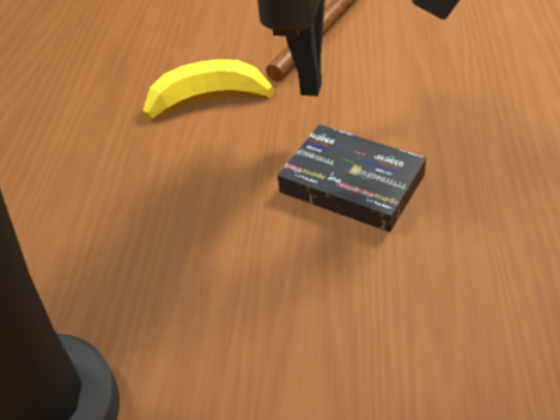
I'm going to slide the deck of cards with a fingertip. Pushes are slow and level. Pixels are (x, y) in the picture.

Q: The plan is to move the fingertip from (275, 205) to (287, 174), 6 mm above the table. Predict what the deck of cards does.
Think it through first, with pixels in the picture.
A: In the picture, it goes mostly up.
The center of mass is at (352, 175).
The push's line passes left of the center of mass.
Pushing up, left of the center of mass, turns it clockwise.
Answer: It slides, and turns clockwise by about 25° (seen from above).
